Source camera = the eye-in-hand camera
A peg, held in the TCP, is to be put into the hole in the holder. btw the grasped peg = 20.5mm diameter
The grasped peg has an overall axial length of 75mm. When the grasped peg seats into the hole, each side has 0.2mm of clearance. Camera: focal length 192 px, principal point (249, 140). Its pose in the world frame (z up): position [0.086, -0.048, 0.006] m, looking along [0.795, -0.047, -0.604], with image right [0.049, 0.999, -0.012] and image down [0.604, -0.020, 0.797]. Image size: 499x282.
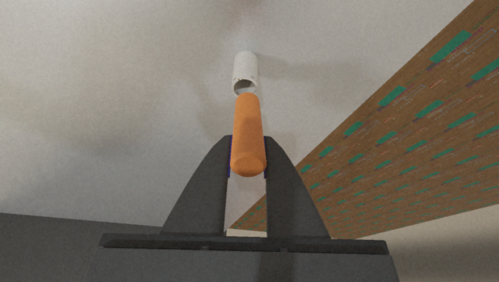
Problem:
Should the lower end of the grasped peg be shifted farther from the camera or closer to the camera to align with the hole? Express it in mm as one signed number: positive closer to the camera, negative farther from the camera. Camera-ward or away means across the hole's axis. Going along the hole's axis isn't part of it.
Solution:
-0.2

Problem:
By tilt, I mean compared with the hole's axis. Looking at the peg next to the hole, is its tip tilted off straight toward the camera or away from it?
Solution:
Its tip is tilted off away from the camera.

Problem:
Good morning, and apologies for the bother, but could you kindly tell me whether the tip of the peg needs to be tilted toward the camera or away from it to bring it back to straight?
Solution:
Toward

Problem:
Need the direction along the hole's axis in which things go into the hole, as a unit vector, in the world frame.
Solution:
[0.00, 0.00, -1.00]

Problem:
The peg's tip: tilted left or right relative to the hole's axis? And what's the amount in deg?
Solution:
0.9° left

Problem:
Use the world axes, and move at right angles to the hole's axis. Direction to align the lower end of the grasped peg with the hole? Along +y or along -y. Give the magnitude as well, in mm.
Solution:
2.7 mm -y

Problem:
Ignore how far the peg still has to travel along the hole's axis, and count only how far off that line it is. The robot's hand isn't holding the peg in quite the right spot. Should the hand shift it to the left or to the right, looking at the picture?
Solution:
It should shift it to the left.

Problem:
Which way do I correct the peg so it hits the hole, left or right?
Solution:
left

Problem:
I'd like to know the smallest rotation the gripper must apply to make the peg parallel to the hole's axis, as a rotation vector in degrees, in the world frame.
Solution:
[2, 13, 0]

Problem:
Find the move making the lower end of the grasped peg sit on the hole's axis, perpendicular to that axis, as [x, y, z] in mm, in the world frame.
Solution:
[0.0, -2.7, 0.0]

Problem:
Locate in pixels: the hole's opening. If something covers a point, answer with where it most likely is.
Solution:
(244, 89)

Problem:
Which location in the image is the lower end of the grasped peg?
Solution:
(247, 102)

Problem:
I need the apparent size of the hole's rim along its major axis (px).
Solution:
23

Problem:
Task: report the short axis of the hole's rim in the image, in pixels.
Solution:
19

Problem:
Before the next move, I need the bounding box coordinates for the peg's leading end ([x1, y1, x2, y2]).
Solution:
[237, 93, 257, 110]

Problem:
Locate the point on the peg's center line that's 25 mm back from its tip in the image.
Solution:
(247, 118)

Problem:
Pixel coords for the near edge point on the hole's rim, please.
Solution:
(245, 79)

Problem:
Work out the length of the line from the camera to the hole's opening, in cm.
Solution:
18.3 cm

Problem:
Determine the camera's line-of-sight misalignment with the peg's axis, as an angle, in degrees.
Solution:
28.2

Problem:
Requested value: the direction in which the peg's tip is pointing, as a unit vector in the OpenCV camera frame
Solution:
[-0.01, -0.64, 0.77]

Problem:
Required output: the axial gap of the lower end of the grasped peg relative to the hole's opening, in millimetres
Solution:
18.1

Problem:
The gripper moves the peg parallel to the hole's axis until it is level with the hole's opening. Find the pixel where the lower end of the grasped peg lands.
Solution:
(247, 89)

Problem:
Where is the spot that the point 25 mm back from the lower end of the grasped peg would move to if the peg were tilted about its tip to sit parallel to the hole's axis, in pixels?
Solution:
(246, 123)
